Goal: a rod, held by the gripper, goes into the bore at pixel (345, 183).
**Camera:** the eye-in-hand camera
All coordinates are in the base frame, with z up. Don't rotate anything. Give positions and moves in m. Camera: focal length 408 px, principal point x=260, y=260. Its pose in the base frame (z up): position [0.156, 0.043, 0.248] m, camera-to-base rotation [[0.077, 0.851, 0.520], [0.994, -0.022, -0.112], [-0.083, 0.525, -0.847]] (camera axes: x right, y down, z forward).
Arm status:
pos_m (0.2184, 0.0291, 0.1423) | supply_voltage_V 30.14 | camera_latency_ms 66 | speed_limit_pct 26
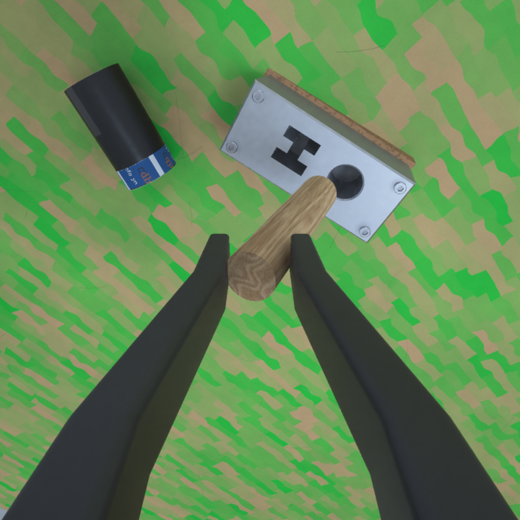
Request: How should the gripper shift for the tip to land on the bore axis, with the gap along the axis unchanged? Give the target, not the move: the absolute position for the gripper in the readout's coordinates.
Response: (0.2240, 0.0391, 0.1441)

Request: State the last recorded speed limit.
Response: 26%
